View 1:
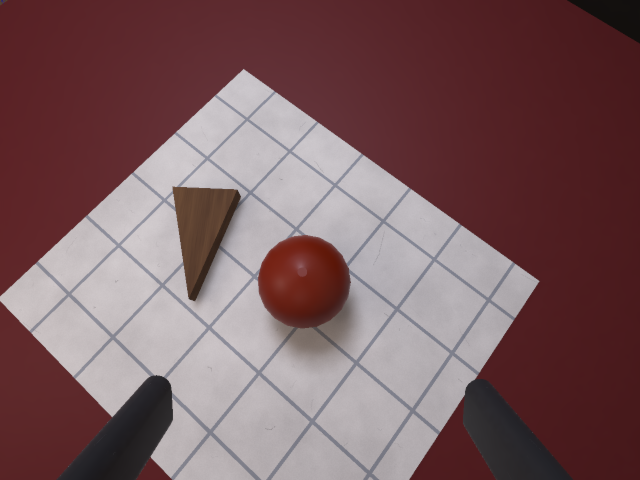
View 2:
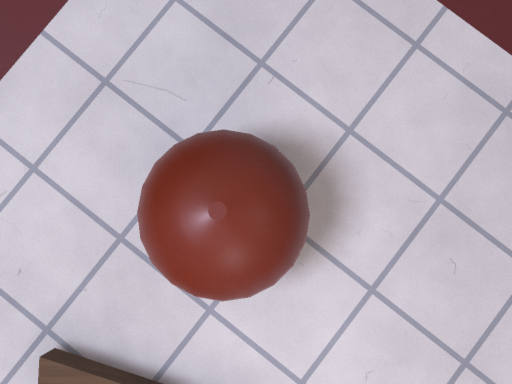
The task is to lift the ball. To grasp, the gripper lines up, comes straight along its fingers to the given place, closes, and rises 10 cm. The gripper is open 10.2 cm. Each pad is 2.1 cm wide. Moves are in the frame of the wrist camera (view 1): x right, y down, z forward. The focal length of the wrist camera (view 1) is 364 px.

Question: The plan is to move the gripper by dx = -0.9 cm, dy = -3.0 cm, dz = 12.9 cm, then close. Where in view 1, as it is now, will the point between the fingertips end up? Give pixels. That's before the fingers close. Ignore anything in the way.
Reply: (305, 278)

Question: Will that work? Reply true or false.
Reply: false

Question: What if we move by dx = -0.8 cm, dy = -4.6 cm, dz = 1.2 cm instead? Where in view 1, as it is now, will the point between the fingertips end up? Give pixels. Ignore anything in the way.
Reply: (297, 270)

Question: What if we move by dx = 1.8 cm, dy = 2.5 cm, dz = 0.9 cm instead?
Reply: (366, 457)

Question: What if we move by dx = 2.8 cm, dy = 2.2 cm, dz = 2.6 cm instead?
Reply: (384, 426)

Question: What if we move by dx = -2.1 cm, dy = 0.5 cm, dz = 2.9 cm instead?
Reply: (268, 383)

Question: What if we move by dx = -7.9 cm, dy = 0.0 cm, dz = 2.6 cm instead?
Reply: (134, 374)

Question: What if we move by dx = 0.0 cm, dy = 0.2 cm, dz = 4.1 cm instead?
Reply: (318, 367)

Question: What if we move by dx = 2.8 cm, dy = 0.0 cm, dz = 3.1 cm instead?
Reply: (381, 370)
